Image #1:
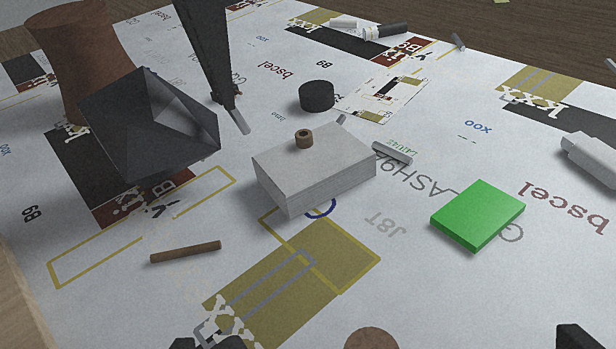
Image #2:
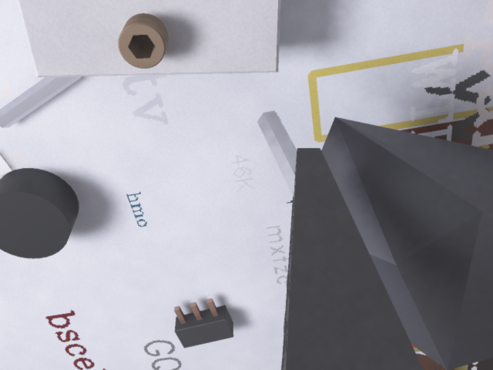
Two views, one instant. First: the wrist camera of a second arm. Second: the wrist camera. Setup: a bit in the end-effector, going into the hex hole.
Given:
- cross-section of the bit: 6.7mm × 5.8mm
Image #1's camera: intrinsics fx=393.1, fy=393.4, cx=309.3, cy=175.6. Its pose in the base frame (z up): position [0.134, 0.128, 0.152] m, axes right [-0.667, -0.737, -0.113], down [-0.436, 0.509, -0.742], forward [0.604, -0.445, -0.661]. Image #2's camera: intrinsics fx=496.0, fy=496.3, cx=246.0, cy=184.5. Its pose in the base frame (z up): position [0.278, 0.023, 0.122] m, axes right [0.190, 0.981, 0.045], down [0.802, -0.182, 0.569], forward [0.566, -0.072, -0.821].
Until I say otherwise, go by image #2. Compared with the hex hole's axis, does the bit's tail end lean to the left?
no

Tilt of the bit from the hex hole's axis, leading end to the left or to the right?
left

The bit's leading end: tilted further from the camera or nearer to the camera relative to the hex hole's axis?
nearer

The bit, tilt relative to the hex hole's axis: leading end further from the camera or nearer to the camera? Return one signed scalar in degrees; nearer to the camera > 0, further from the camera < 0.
11

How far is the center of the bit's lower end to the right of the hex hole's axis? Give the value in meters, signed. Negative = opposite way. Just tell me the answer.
0.0354

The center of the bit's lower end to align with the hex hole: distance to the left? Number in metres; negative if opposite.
0.0354

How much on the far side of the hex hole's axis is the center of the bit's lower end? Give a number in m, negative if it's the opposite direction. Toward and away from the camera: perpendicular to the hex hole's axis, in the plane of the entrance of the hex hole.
0.0159

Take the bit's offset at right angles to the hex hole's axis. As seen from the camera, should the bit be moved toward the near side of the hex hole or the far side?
near
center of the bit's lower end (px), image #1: (247, 132)
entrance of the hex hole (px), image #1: (303, 133)
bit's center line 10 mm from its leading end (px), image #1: (240, 121)
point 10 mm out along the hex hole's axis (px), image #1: (301, 121)
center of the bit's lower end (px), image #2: (268, 118)
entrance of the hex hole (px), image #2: (141, 46)
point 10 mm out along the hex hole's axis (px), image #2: (136, 60)
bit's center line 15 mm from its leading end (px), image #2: (285, 154)
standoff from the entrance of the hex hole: 0.0058 m
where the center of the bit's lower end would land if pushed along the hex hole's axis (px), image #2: (266, 109)
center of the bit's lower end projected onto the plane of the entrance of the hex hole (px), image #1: (249, 139)

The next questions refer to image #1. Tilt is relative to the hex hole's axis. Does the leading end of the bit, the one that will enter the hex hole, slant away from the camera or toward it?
toward
